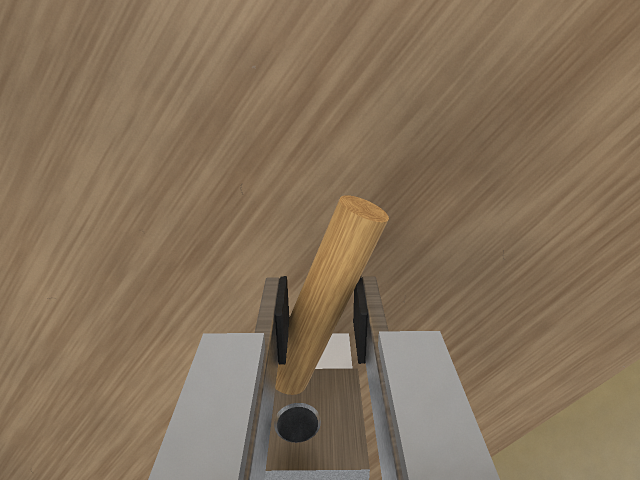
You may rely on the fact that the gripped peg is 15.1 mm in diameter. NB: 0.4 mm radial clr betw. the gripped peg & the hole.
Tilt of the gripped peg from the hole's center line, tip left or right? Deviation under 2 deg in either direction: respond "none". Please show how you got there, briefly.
Tip at [287, 377]
50 mm back along its center line: [338, 264]
If it were straight, that would be at [279, 255]
The difference has a component of 58.7 px right
At about 3.3 px/mm, that's 58.7 / 3.3 = 17.8 mm
Its rear end leans asin(17.8 / 50) = 21° that way, so its tip points left
Answer: left
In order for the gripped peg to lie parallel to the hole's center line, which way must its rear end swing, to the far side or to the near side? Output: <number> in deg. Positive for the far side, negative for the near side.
3
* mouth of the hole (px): [297, 421]
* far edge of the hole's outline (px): [296, 405]
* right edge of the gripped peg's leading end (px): [307, 380]
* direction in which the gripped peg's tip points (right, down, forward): [-0.35, 0.83, 0.43]
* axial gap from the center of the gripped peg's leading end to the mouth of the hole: 23.8 mm
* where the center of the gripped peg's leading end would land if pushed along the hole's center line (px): [290, 422]
